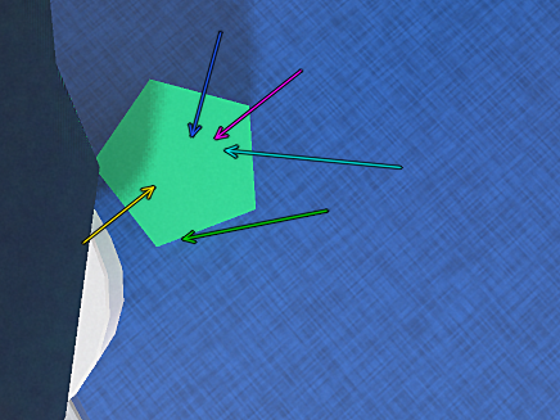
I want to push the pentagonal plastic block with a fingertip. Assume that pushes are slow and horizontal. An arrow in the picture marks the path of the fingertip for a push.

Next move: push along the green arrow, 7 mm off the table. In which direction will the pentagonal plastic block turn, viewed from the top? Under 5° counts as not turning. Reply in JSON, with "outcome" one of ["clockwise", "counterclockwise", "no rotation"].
{"outcome": "clockwise"}
